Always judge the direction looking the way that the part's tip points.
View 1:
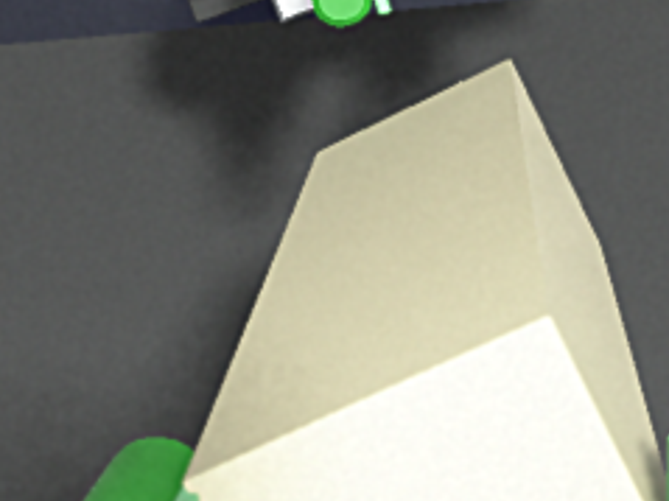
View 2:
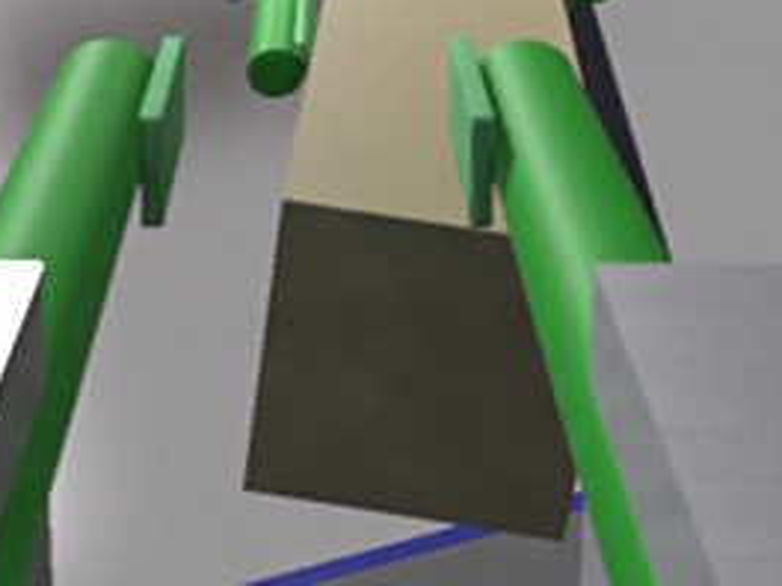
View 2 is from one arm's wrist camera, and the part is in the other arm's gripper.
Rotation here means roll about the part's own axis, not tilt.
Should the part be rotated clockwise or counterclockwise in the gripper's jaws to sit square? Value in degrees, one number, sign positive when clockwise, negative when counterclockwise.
26

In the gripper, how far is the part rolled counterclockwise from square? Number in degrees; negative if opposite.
26
